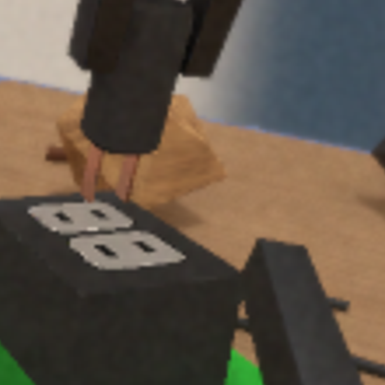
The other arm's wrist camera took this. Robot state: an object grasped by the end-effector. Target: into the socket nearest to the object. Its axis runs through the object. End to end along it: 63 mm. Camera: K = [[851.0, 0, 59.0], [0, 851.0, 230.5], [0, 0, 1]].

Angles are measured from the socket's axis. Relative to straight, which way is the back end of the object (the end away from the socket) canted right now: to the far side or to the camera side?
Camera side

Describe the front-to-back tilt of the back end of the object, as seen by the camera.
Leaning toward the camera

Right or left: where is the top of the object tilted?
right

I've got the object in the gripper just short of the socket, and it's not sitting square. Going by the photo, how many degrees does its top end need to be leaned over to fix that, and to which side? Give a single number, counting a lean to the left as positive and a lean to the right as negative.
6°

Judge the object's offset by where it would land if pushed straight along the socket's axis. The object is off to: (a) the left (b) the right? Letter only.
b

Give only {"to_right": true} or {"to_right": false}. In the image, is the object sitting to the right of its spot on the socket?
{"to_right": true}

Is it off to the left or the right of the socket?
right
